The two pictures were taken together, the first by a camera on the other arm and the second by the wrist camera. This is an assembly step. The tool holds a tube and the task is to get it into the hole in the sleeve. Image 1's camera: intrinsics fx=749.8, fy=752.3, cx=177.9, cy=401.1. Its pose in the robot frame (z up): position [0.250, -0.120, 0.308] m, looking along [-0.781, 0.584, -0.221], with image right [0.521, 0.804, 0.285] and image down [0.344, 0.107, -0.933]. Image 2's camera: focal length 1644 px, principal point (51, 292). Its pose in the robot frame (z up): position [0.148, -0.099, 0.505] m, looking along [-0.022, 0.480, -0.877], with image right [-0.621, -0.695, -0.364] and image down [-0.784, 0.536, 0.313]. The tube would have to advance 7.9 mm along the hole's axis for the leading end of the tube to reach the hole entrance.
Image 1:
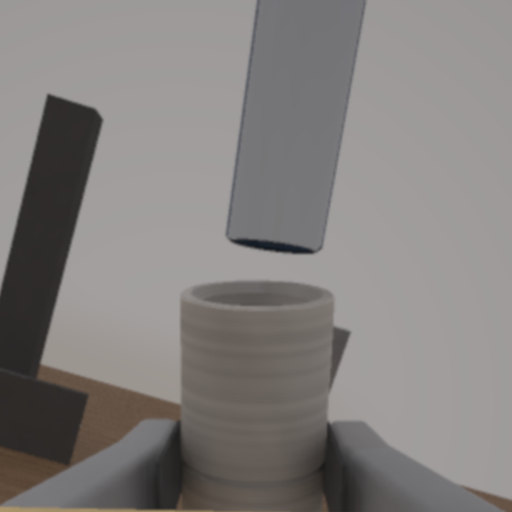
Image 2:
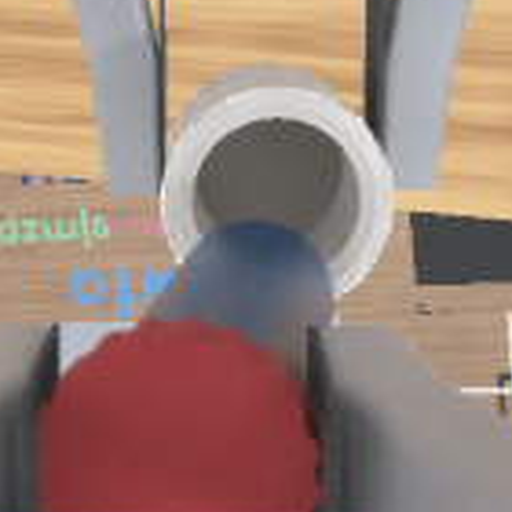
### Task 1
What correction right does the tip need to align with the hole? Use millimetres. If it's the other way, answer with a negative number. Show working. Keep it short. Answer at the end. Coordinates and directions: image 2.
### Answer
Tip at (255, 296), hole at (276, 203)
Gap along the axis ≈ 7.9 mm
Pushed straight in, it lands at (253, 284)
Its miss has a component of 20.9 px left
Scale that way ≈ 7.55 px/mm
Offset = 20.9 / 7.55 = 2.8 mm
Answer: +2.8

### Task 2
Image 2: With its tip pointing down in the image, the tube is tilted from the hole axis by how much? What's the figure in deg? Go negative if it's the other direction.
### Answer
0

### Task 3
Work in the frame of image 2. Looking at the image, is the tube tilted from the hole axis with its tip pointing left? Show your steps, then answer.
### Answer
Tip at (255, 296)
50 mm back along its center line: (207, 399)
If it were straight, that would be at (269, 398)
The difference has a component of 61.6 px left
At about 10.04 px/mm, that's 61.6 / 10.04 = 6.1 mm
Its back end leans asin(6.1 / 50) = 7° that way, so its tip points right
Answer: No

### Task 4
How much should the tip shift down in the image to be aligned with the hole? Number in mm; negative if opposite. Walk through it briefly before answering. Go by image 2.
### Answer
Tip at (255, 296), hole at (276, 203)
Gap along the axis ≈ 7.9 mm
Pushed straight in, it lands at (253, 284)
Its miss has a component of 81.7 px down in the image
Scale that way ≈ 7.39 px/mm
Offset = 81.7 / 7.39 = 11.1 mm
Answer: -11.1

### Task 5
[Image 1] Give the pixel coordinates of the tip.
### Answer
(272, 246)

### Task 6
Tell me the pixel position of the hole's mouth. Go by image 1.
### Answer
(256, 293)

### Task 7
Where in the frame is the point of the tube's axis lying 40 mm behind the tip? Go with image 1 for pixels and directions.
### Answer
(305, 36)

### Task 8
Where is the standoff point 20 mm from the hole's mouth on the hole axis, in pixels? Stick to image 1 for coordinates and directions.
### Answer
(259, 188)

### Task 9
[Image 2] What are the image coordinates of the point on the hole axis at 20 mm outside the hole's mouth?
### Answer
(283, 227)

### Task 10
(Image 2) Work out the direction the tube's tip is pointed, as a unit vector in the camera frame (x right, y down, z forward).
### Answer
[0.21, -0.20, 0.96]

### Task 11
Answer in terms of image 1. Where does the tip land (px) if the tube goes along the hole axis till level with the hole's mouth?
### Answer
(271, 283)
